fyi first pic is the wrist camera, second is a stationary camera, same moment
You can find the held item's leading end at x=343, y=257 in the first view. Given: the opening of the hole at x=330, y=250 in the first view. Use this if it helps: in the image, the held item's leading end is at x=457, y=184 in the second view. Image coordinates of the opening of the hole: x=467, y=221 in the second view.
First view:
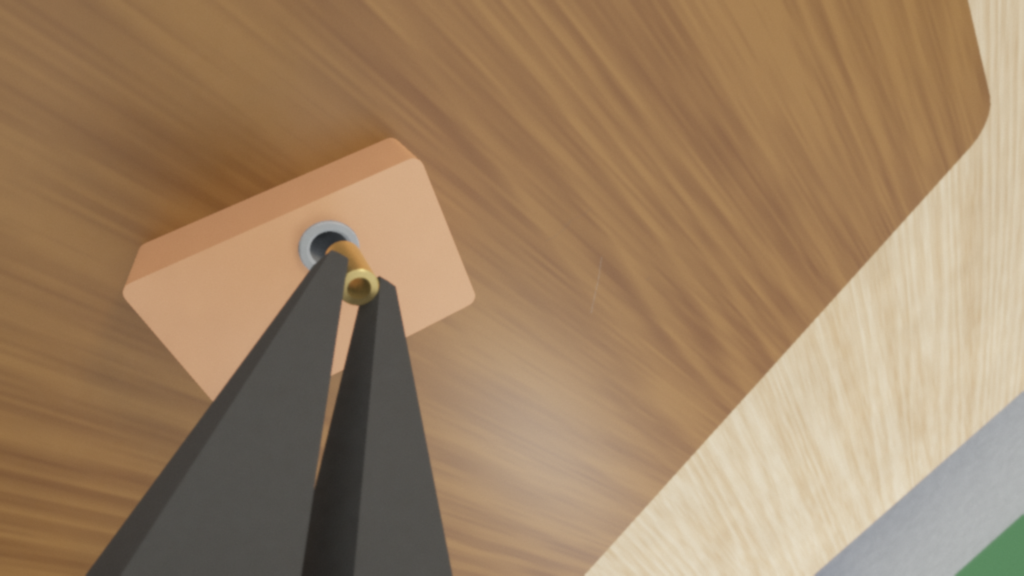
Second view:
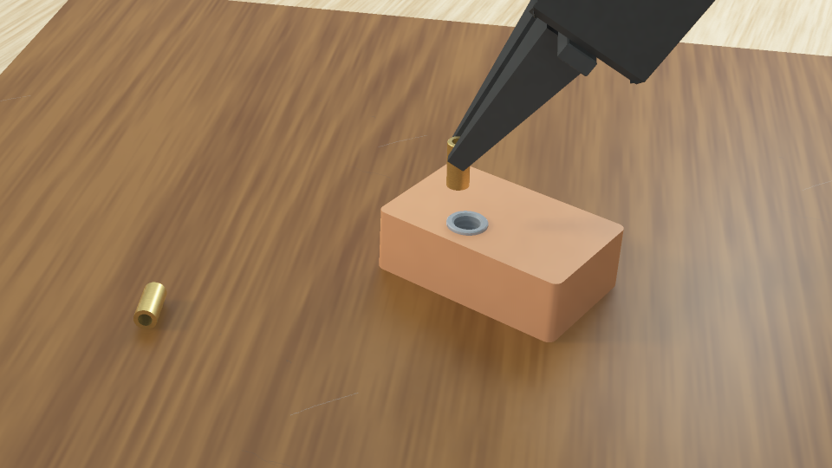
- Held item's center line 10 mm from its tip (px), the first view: x=351, y=273
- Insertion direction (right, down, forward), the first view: [-0.40, -0.42, 0.81]
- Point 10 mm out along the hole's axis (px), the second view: x=469, y=198
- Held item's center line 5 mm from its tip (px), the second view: x=458, y=172
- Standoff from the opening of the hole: 16.4 mm
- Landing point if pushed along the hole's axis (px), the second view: x=455, y=222
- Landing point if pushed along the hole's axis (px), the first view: x=333, y=233
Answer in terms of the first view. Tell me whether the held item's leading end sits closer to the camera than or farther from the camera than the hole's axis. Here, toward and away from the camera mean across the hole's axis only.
Closer
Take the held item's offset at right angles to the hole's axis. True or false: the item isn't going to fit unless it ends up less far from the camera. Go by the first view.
False
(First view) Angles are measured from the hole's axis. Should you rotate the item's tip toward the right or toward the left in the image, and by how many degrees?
Toward the right, 2°
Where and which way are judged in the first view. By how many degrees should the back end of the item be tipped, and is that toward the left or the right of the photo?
2°, toward the left.
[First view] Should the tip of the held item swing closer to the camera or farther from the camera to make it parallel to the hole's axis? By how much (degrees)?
1° closer
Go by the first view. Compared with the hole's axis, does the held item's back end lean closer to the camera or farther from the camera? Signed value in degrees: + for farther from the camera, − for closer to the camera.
-1
